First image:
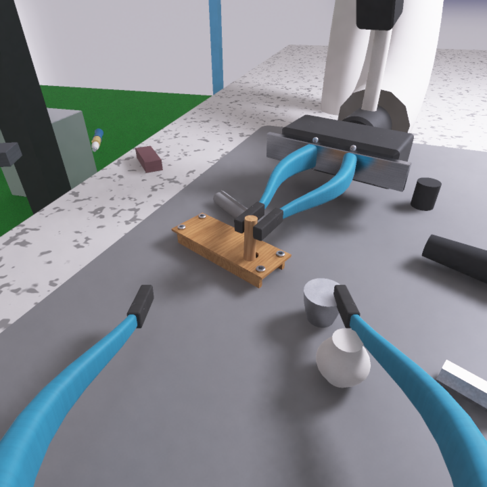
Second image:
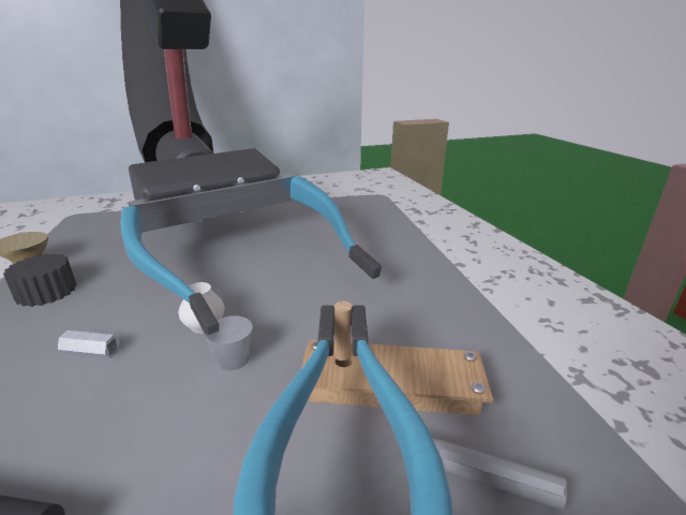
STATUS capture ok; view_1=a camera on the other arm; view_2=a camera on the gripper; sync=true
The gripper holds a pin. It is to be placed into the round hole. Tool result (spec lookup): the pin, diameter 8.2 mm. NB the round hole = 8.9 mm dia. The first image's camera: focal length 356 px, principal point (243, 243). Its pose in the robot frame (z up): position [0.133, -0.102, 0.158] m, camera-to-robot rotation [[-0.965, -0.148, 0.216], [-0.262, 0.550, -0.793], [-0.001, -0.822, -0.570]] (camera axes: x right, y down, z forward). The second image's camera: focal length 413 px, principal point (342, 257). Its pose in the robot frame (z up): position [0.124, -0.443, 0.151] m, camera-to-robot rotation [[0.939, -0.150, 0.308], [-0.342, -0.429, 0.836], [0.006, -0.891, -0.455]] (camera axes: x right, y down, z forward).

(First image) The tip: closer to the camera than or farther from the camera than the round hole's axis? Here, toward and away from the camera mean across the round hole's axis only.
Closer
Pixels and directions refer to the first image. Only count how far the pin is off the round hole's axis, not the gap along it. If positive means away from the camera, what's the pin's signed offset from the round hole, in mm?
-4.0 mm
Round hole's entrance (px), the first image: (252, 254)
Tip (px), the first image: (249, 257)
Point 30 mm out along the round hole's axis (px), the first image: (252, 217)
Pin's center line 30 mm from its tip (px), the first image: (251, 218)
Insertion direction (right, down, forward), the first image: [0.00, 0.82, 0.57]
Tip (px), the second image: (342, 354)
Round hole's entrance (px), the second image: (343, 361)
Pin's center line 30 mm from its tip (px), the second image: (343, 306)
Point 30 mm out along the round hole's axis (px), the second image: (344, 310)
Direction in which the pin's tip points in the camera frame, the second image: [-0.01, 0.86, 0.50]
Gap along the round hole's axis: 0.0004 m
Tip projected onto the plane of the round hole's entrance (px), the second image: (342, 355)
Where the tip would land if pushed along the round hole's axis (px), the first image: (249, 258)
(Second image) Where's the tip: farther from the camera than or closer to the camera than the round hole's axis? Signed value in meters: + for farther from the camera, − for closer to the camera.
0.0043
